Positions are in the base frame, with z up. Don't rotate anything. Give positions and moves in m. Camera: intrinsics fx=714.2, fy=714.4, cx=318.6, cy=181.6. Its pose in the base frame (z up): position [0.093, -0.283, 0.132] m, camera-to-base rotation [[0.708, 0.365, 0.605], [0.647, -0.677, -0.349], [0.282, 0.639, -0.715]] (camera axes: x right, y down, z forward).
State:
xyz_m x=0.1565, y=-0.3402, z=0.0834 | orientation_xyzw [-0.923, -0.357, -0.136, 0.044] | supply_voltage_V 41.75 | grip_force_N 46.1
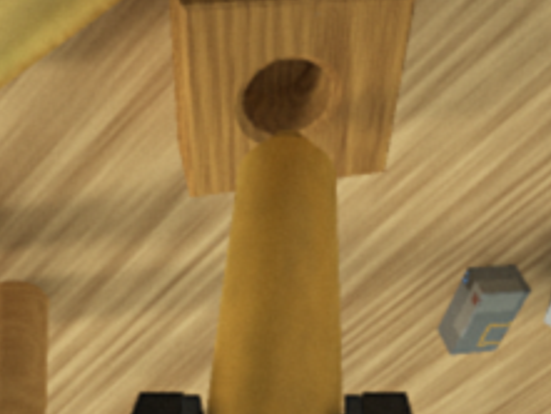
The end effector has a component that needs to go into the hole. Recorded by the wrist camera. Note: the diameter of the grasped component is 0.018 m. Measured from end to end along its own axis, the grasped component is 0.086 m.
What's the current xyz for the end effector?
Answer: x=0.1565, y=-0.3402, z=0.0834

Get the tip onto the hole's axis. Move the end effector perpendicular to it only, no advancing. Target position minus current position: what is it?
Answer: x=-0.0009, y=0.0041, z=0.0000
